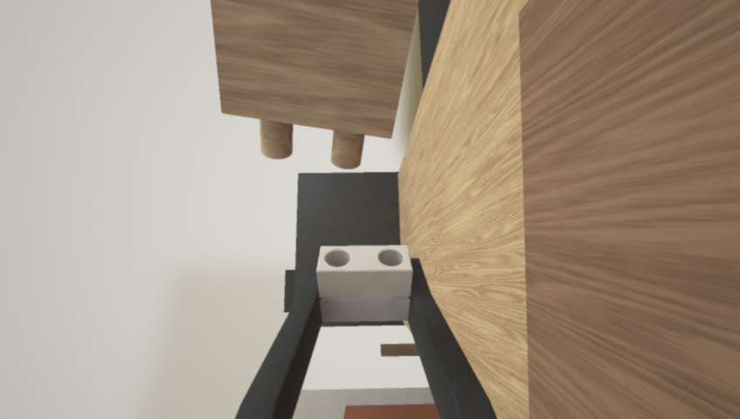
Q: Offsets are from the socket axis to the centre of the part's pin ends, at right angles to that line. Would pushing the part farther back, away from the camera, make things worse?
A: No
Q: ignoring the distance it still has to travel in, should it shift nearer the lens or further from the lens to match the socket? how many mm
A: further from the lens, 3.5 mm
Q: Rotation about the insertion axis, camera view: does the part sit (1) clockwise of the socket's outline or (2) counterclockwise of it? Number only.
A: 1
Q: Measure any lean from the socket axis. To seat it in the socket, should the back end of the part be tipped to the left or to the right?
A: left
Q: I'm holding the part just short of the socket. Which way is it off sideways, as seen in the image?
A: Left.
